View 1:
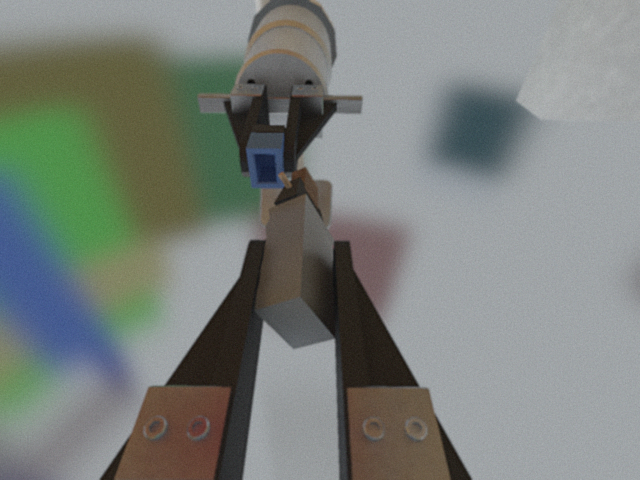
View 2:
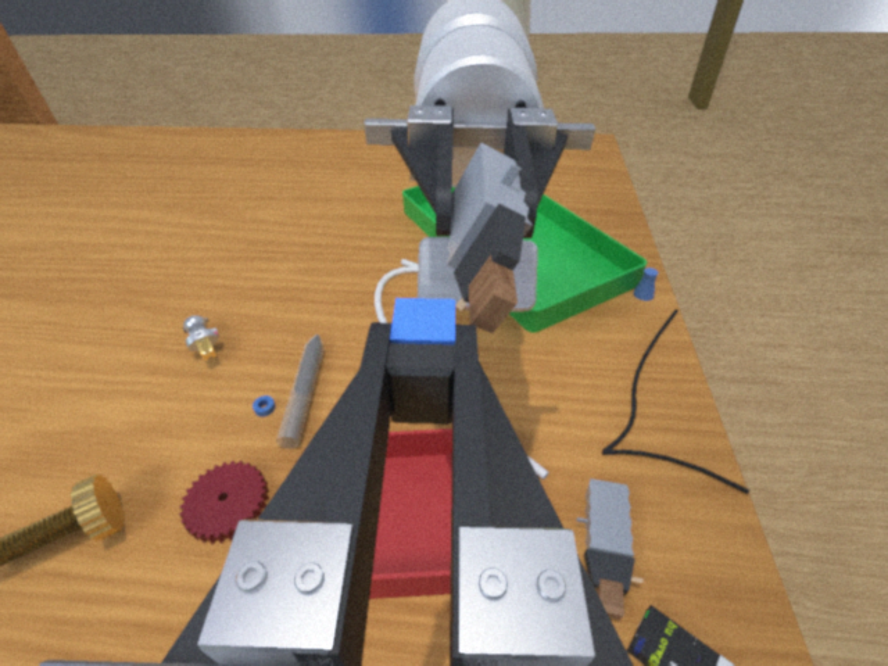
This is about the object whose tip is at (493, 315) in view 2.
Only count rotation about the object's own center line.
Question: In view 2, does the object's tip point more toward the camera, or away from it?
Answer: Toward
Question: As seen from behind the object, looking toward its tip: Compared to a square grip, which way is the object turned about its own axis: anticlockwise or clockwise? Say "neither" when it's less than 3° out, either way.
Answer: Anticlockwise
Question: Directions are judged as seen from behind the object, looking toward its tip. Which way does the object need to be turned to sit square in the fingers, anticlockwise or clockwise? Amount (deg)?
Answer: Clockwise, 26°
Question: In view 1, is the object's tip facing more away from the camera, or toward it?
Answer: Away
